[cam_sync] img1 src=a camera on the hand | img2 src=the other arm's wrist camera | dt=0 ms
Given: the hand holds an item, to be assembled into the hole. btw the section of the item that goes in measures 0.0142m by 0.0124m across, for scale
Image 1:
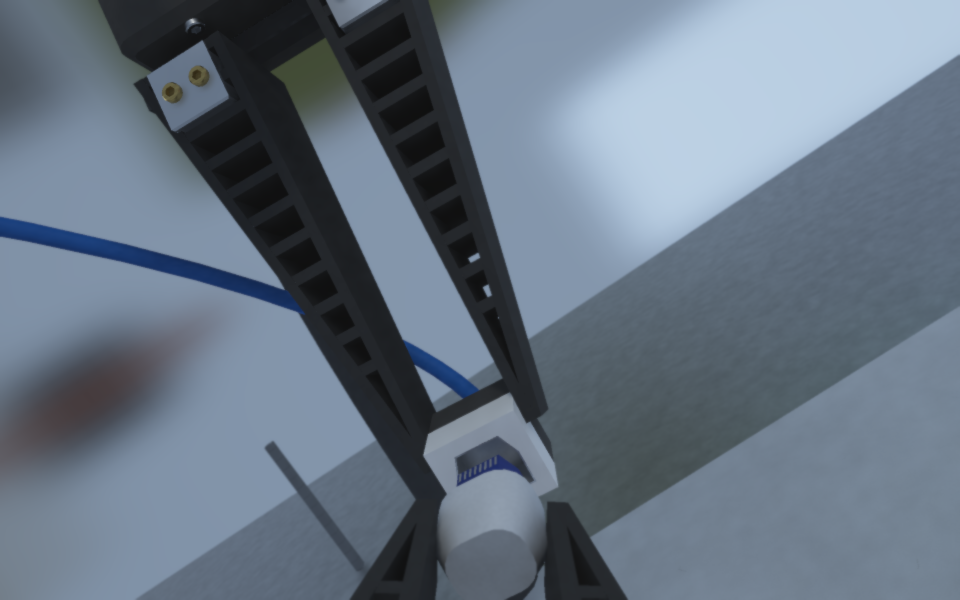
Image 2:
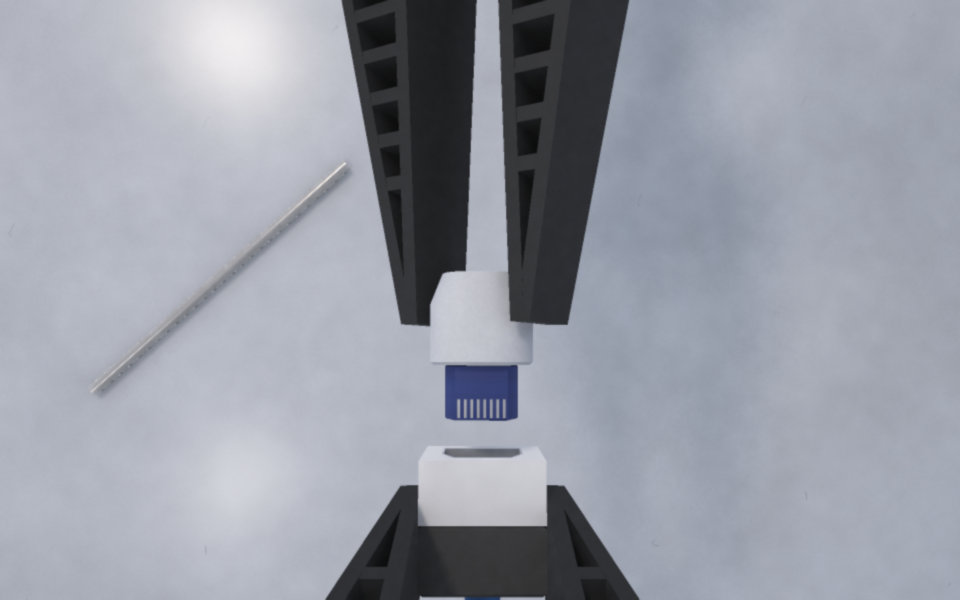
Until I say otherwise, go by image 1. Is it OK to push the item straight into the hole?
Yes. It's lined up and straight, so slide it straight in.
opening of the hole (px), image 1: (491, 471)
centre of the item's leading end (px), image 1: (492, 487)
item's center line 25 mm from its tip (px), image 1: (491, 557)
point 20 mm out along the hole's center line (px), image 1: (490, 520)
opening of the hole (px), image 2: (482, 453)
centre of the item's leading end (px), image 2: (481, 418)
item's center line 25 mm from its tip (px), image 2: (481, 291)
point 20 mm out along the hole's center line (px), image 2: (482, 350)
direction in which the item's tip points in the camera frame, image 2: [0.00, 1.00, -0.09]
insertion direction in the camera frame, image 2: [0.00, 1.00, -0.09]
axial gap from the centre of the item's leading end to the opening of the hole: 7 mm
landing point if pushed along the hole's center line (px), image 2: (481, 452)
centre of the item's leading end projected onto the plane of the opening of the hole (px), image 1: (492, 472)
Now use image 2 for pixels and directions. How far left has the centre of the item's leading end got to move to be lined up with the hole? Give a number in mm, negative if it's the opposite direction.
0
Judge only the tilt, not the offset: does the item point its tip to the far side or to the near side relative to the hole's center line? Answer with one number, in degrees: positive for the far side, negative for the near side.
0.0
